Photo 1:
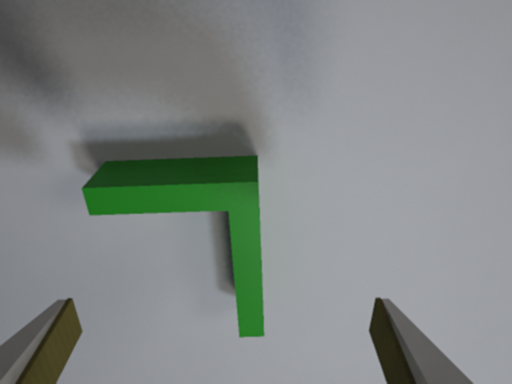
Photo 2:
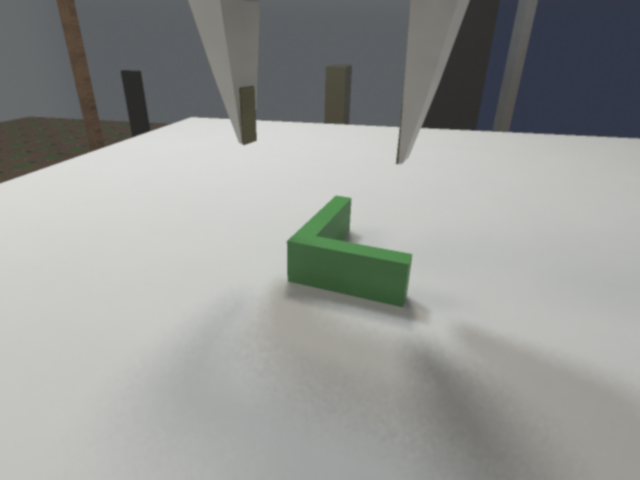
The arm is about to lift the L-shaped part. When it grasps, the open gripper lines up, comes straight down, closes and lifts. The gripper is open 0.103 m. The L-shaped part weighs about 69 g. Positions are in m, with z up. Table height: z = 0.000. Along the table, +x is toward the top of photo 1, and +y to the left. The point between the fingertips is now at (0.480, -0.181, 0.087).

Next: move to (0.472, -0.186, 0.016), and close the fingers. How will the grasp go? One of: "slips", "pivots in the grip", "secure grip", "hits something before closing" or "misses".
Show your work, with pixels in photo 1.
Open fingertips: (148, 224) and (342, 224)
Their height above the table: 0.016 m
Way in: clear.
The fingers overlap it by 0.015 m from their tips.
Width at the pads: 0.014 m
Once gripped, the pads press on it head-on.
Weight: about 69 g
Center of mass: (216, 225), 0.016 m horizontally from the middle of where it's gripped
The pads can hold that.
Answer: secure grip

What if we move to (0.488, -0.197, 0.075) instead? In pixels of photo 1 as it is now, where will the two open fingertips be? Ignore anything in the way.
(130, 272) and (407, 272)

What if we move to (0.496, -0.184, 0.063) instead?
(102, 238) and (368, 238)

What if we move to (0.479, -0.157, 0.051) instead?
(58, 254) and (293, 253)

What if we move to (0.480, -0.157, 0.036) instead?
(72, 231) and (290, 231)

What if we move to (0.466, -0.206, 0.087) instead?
(154, 343) and (432, 342)

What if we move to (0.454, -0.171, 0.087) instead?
(68, 364) and (337, 363)
